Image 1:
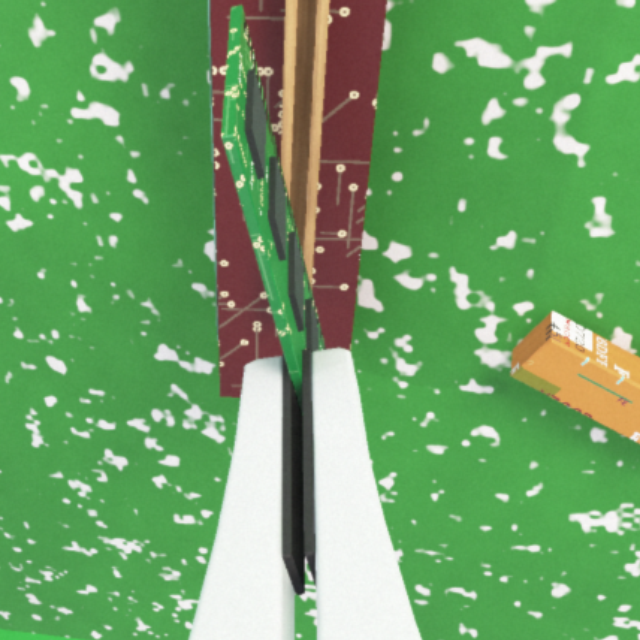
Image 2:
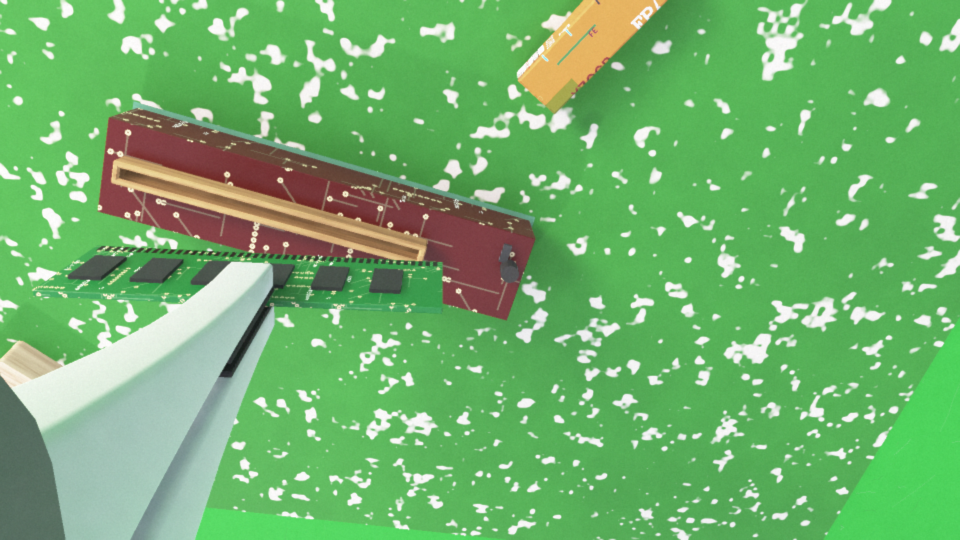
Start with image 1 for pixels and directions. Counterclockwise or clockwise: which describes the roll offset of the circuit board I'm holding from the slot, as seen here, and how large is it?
Counterclockwise, 13.0°.
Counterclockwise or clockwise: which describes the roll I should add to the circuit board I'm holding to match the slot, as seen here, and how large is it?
Clockwise, 13.0°.
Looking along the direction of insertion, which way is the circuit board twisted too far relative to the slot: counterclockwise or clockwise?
counterclockwise
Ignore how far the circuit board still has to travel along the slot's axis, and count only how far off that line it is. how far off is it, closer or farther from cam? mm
farther, 7.8 mm
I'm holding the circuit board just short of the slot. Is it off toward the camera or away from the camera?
It's off away from the camera.
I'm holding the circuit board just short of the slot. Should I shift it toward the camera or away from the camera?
I should shift it toward the camera.
